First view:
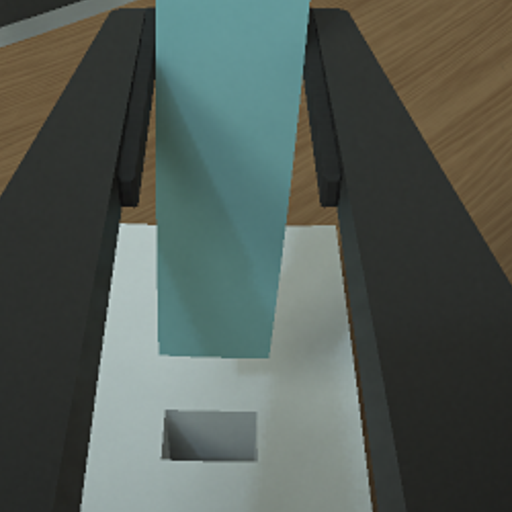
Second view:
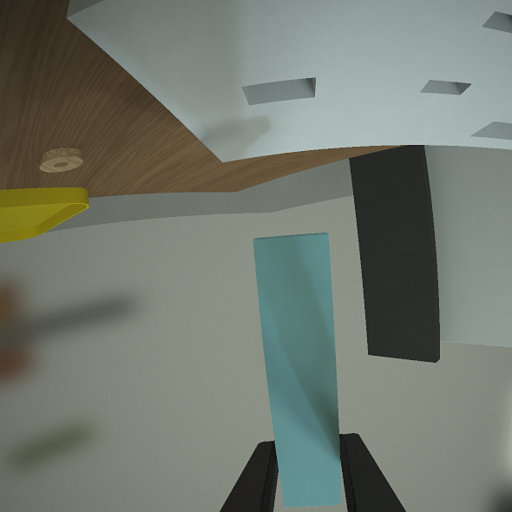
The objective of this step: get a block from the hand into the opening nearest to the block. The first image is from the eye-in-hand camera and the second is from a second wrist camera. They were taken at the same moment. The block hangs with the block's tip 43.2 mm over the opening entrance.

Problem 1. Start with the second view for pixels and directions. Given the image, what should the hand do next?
Swing the block's back end 2° to the right, pivoting on its tip. Move the block 1 mm to the right and 1 mm further from the camera. Then push it straight in.
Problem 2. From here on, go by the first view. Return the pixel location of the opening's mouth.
[210, 435]
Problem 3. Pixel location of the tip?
[214, 331]
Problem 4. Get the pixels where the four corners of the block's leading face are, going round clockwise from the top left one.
[165, 305], [263, 308], [265, 357], [161, 354]
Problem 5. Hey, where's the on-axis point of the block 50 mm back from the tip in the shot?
[224, 128]
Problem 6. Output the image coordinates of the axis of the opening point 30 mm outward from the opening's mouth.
[207, 364]
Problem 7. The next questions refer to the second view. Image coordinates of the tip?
[291, 235]
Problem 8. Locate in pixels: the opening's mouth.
[280, 91]
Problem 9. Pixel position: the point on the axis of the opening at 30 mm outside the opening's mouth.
[291, 188]
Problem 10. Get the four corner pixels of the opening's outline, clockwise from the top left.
[241, 86], [316, 77], [314, 97], [249, 105]
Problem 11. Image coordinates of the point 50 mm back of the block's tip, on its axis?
[305, 407]
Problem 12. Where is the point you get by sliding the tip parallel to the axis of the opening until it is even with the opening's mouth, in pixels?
[274, 90]
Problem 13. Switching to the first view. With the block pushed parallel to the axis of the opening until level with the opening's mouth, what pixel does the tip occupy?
[216, 441]
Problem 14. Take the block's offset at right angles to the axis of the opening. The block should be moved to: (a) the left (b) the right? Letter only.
a
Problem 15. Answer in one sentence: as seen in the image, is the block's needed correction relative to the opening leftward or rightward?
Its needed correction is leftward.
